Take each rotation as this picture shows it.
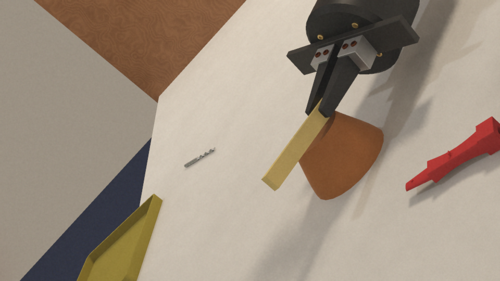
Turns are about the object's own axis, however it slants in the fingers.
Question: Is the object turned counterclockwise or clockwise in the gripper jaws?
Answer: counterclockwise
